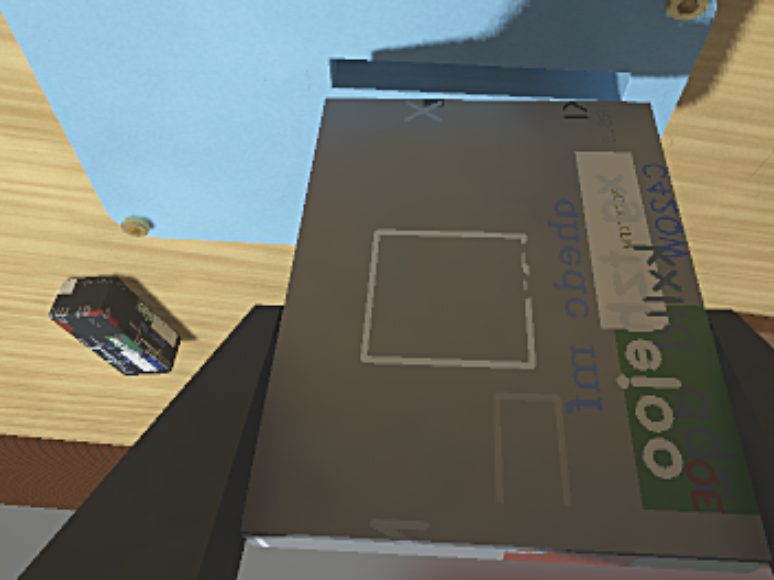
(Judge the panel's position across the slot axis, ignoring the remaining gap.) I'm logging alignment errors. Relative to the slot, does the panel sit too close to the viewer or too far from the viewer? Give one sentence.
It sits too close to the viewer.

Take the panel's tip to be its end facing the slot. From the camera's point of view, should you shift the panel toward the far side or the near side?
The far side

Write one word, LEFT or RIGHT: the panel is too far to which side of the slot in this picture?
RIGHT

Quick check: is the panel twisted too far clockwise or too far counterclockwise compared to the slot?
counterclockwise

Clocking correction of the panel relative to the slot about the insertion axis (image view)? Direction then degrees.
CW 4.1 deg

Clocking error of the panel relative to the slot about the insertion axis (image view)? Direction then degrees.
CCW 4.1 deg
